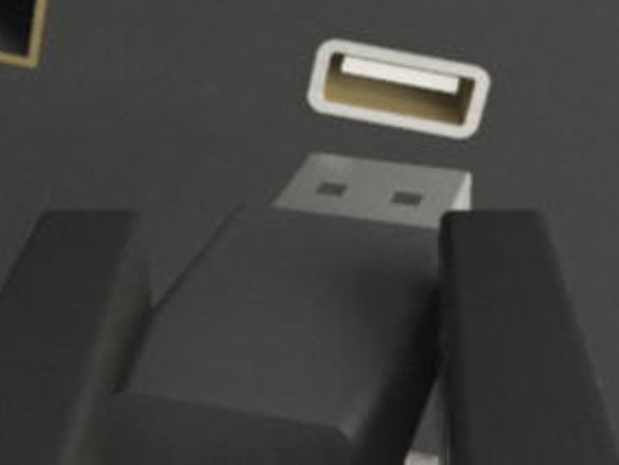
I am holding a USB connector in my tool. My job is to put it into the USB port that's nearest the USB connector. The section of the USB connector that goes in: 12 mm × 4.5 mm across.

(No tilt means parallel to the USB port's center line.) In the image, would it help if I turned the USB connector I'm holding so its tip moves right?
No

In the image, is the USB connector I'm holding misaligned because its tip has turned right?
Yes

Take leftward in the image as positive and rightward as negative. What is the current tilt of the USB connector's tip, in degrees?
-13.6°

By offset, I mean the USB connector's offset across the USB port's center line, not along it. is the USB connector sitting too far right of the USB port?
no

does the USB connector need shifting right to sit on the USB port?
yes

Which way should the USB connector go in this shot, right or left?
It should go right.

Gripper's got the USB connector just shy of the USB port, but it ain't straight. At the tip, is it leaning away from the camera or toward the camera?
Away

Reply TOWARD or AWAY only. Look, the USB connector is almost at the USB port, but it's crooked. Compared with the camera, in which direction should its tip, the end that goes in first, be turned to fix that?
TOWARD

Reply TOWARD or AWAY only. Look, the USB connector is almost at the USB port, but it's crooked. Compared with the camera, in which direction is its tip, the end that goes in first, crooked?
AWAY

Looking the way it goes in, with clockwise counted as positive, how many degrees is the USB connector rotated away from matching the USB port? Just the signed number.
-12.3

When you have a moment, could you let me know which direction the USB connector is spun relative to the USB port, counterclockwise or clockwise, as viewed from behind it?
Counterclockwise
